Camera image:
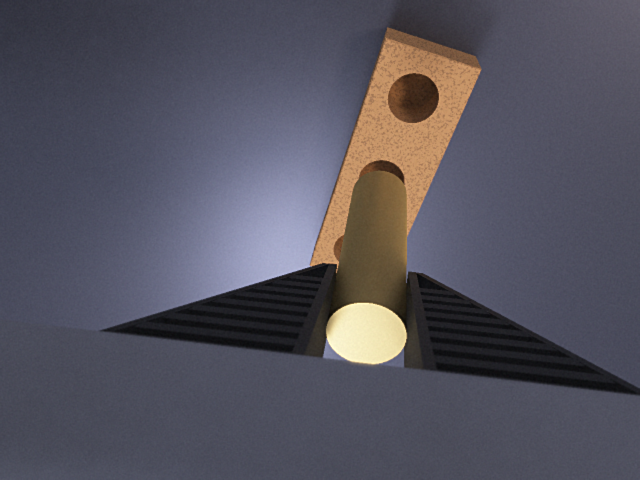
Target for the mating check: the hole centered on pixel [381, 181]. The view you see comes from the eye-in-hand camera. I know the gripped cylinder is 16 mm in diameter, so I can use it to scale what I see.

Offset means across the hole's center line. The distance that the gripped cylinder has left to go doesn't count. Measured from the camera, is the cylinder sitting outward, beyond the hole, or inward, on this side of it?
Inward

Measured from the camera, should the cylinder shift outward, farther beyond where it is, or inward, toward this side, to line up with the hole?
Outward

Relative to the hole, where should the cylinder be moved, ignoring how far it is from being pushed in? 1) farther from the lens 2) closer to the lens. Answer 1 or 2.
1
